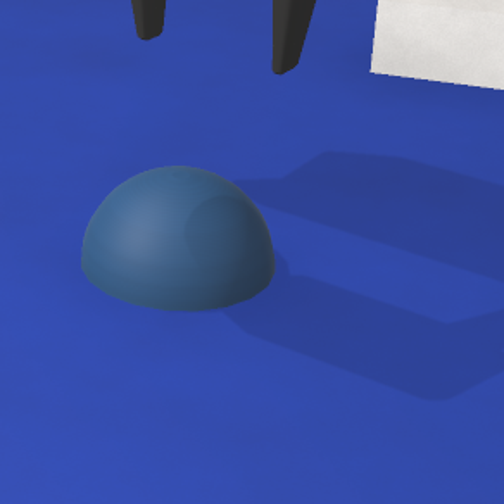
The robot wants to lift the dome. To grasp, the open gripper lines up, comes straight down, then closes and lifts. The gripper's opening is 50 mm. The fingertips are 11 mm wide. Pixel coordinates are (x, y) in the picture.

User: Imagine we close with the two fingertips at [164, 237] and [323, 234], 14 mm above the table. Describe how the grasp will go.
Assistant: A finger hits the dome on the way in.
